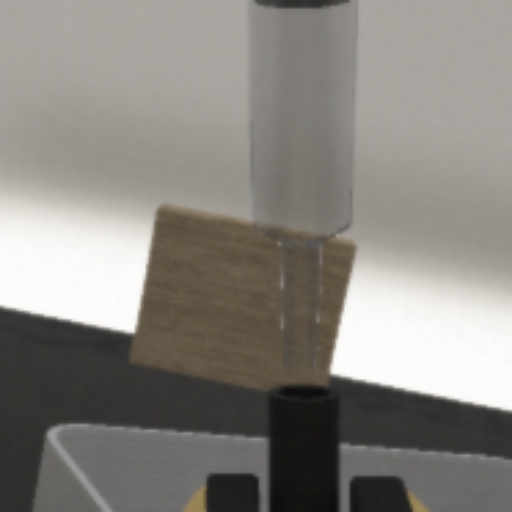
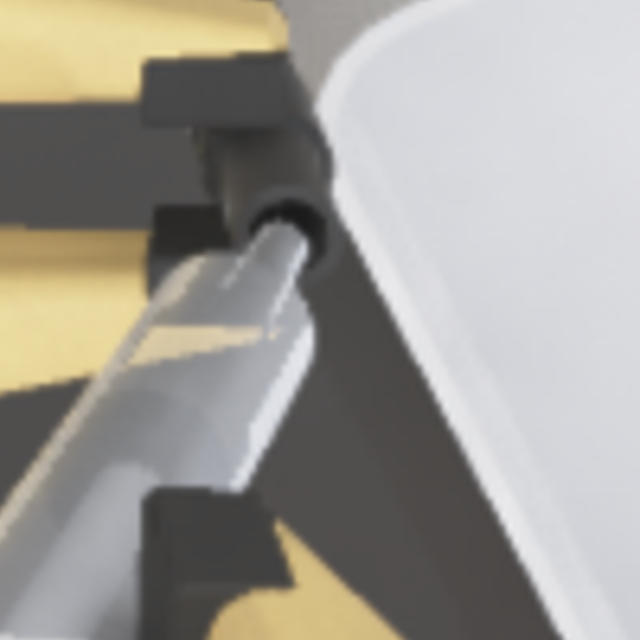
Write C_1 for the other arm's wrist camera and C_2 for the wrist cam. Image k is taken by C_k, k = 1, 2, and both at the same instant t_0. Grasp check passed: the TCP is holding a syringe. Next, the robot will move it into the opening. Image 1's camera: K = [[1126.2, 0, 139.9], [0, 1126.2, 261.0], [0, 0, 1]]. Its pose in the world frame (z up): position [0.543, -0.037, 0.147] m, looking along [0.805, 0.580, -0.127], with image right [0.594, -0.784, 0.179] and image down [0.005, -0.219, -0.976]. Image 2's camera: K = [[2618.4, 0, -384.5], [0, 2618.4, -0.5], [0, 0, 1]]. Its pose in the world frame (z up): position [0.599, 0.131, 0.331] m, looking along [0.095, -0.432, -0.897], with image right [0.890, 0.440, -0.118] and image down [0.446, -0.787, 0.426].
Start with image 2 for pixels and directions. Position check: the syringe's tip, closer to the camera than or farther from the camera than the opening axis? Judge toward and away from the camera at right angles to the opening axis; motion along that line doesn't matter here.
Closer
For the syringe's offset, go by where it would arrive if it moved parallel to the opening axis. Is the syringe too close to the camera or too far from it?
Too close
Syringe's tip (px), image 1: (300, 365)
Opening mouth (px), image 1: (304, 392)
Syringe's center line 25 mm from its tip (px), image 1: (301, 201)
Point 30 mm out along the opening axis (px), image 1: (304, 184)
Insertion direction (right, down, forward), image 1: [0.02, 0.99, 0.12]
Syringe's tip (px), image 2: (281, 246)
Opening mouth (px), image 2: (288, 237)
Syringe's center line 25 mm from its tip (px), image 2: (224, 340)
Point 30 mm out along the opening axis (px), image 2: (325, 356)
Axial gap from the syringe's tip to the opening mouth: 4 mm
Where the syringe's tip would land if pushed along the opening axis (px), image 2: (277, 231)
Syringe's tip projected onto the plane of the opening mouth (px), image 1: (300, 394)
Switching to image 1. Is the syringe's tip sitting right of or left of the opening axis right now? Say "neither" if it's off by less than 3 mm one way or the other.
neither
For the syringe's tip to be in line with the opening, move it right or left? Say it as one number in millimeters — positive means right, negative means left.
1
